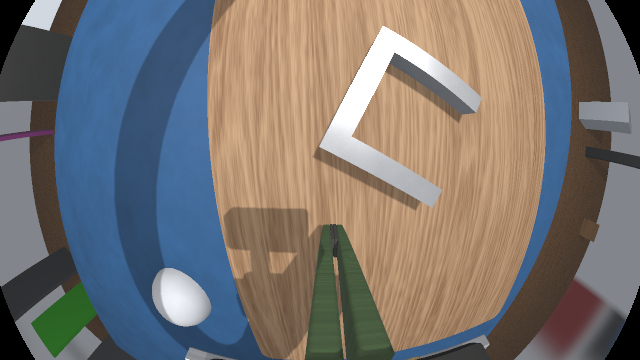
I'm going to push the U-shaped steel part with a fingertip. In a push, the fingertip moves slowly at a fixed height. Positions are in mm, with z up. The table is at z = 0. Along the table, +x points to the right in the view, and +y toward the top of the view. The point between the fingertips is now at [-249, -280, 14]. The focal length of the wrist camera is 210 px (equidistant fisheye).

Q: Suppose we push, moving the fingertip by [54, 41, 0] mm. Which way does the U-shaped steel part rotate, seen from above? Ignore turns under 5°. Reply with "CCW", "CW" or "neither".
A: CCW

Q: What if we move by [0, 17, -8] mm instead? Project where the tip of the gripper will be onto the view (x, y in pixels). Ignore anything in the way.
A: [332, 205]

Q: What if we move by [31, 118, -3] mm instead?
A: [379, 61]

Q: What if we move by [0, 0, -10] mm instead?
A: [331, 226]

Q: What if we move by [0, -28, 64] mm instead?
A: [337, 333]
